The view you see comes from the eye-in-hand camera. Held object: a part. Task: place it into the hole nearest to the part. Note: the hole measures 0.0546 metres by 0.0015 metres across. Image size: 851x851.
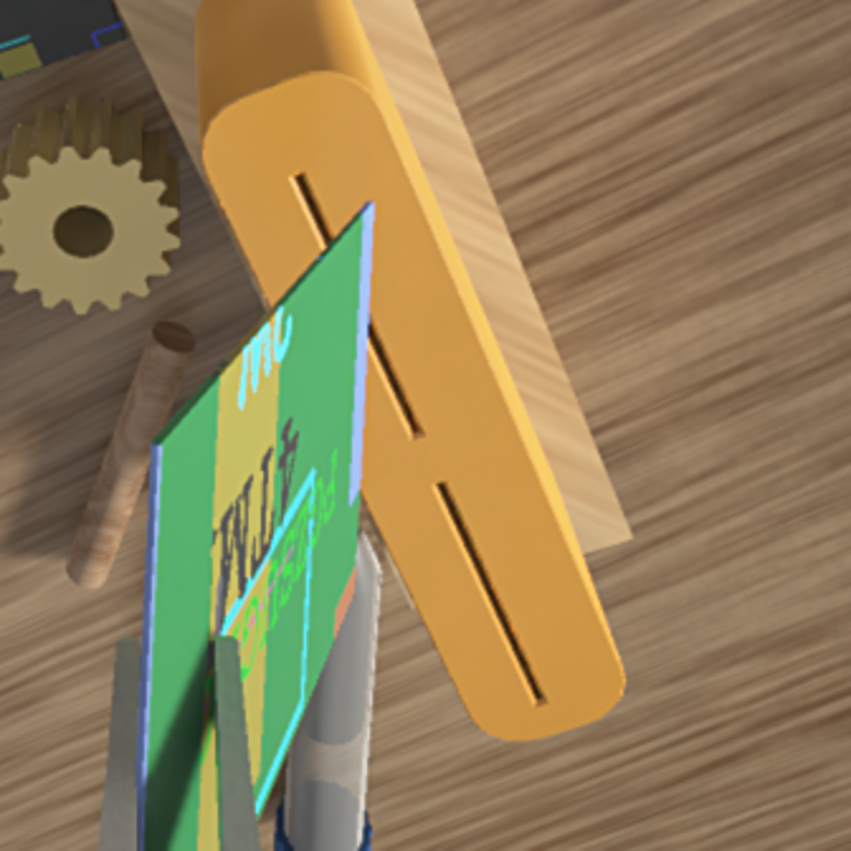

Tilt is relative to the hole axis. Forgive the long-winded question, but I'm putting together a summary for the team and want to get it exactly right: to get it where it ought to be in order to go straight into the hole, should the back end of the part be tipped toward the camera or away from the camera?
Away

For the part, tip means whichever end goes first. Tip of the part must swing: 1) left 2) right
1

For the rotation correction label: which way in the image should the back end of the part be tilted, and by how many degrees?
Right, 15°

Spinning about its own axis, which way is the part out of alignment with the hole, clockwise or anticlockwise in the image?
It's out clockwise.

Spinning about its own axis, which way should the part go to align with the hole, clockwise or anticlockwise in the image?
It should go anticlockwise.

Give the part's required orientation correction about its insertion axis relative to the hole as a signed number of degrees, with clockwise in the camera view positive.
-23°

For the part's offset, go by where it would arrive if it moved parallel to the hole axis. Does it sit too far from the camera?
No.

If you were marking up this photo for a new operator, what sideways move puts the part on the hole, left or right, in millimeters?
Right, 2.3 mm

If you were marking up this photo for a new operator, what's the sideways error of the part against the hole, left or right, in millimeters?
Left, 2.3 mm
